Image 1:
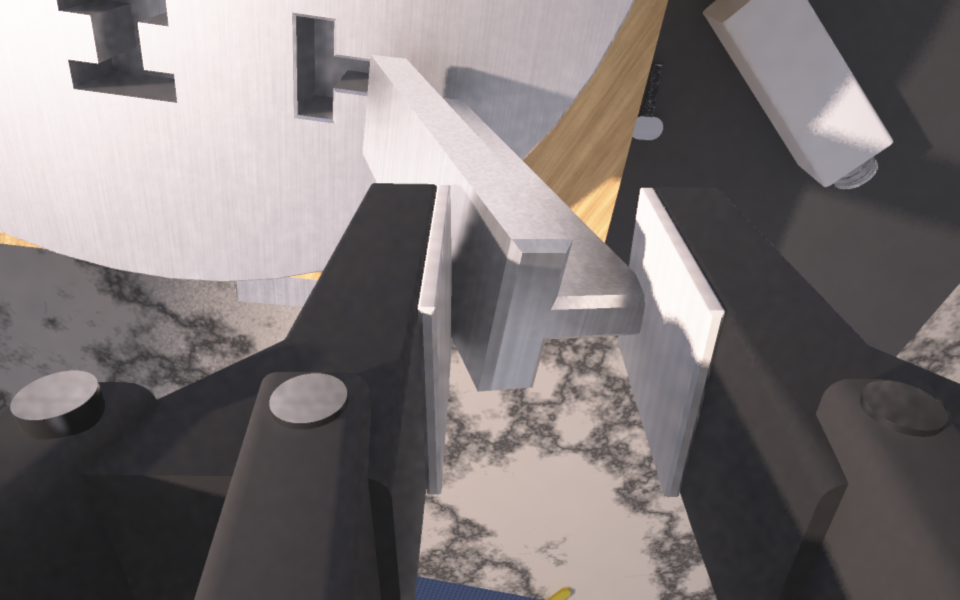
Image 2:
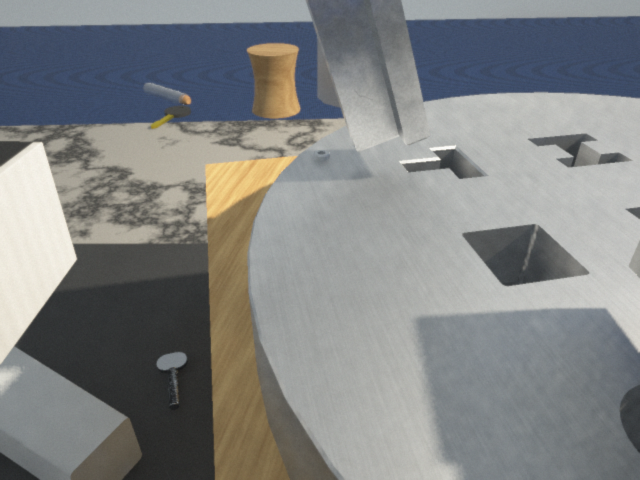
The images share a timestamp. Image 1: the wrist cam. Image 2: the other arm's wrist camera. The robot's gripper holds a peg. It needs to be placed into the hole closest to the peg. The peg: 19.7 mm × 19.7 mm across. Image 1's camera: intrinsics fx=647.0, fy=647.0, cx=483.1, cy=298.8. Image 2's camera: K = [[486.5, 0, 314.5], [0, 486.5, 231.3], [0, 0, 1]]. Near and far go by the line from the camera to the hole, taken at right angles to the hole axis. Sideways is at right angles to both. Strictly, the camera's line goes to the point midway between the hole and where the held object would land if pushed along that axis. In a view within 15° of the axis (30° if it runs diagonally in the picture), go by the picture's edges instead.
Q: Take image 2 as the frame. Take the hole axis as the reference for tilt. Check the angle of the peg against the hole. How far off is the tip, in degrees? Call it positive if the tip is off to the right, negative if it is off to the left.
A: +17°

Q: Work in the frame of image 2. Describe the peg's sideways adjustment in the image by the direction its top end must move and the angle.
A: Right, 17°

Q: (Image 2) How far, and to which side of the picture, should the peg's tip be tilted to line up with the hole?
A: 17° to the left

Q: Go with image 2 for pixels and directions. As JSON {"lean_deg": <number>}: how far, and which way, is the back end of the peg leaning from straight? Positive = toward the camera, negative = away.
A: {"lean_deg": 8}

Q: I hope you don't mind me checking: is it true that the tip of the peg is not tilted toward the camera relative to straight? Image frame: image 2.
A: Yes

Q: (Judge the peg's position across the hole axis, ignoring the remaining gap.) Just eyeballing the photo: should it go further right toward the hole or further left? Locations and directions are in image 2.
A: It should go further right.

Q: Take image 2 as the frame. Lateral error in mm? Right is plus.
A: -15 mm

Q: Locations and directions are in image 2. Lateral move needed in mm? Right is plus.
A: 15 mm

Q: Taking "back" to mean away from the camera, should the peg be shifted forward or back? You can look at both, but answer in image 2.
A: back

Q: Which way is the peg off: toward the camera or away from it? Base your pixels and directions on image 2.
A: Toward the camera, 4 mm.

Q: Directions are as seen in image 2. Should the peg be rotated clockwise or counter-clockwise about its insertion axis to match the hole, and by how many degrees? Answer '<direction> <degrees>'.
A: counter-clockwise 2

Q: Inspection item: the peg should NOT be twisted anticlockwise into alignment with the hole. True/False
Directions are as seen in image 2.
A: False
